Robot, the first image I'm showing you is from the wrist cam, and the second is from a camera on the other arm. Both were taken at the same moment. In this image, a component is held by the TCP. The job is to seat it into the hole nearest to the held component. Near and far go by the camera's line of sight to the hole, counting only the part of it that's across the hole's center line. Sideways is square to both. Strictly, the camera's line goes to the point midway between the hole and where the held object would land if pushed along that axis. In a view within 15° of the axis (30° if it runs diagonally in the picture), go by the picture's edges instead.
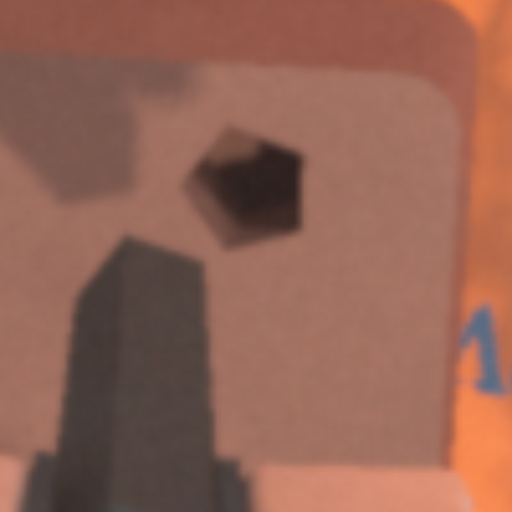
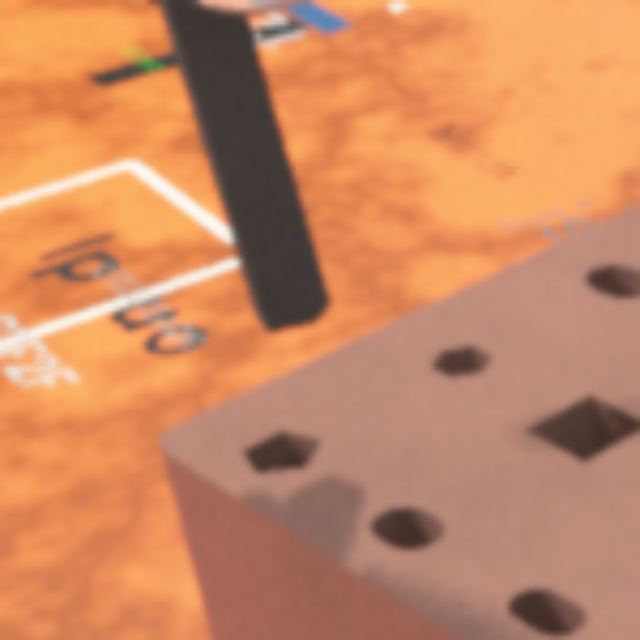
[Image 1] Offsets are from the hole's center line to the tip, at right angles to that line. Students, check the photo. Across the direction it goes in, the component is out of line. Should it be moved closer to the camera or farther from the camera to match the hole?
Closer

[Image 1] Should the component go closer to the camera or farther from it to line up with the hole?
Closer

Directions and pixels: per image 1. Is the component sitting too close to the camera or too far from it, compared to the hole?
Too far

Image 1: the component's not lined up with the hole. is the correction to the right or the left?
to the right

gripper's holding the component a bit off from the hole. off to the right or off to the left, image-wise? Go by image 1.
to the left

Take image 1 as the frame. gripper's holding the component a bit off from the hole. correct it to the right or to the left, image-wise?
to the right

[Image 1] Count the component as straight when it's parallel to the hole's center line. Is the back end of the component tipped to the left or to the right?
right

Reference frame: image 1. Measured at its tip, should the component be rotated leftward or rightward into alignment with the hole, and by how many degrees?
Rightward, 9°

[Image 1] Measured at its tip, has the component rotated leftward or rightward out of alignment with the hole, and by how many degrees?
Leftward, 9°
